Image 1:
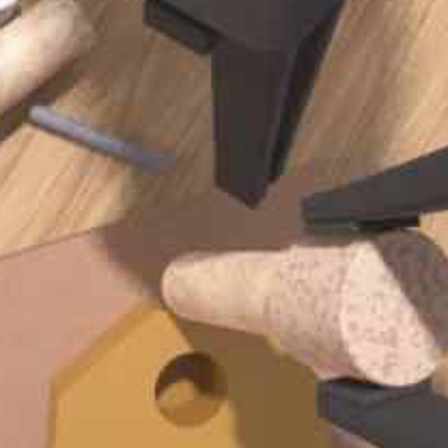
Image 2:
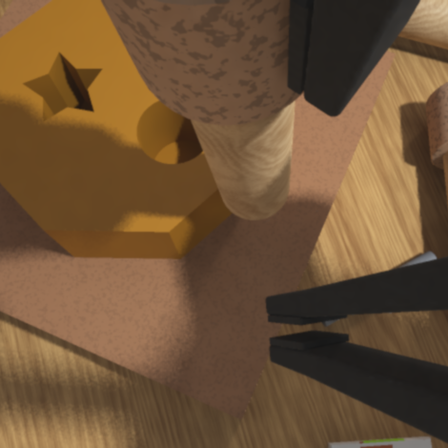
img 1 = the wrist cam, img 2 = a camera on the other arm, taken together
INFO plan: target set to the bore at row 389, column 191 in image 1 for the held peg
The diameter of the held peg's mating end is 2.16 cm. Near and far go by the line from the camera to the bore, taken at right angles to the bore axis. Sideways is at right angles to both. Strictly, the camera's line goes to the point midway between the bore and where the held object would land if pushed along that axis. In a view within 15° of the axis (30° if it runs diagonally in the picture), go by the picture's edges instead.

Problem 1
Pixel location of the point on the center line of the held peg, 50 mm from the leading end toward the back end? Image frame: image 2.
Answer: (242, 108)

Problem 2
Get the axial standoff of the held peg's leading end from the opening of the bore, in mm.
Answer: 4.2 mm

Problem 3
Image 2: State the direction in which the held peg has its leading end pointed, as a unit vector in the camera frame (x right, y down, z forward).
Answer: [0.07, 0.12, 0.99]

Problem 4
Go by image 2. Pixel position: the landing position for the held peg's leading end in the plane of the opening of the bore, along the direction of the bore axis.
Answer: (254, 192)

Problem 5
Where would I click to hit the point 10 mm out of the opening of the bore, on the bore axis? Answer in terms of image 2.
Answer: (169, 111)

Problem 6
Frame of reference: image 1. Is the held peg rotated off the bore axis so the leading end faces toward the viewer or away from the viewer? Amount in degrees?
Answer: toward, 6 degrees

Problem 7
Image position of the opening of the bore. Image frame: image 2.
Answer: (174, 130)

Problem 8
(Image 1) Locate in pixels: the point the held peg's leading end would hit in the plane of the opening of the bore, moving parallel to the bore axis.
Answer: (190, 284)

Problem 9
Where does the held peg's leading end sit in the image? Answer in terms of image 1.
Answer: (193, 285)

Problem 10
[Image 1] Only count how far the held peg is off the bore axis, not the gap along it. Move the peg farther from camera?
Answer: Yes

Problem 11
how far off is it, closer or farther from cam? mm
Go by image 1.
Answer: closer, 18.6 mm

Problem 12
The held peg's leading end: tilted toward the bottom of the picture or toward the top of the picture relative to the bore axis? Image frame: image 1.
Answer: down

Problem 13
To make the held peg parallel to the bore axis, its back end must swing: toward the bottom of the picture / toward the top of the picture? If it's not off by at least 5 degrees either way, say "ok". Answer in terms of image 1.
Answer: down

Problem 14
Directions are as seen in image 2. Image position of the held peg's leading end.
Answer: (254, 186)

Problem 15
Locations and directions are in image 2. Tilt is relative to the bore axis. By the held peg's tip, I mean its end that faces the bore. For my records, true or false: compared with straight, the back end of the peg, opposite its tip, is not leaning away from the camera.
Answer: True

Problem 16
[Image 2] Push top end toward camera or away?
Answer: away

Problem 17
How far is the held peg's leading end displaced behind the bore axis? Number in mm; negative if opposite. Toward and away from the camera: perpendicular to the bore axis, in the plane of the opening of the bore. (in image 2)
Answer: -25.8
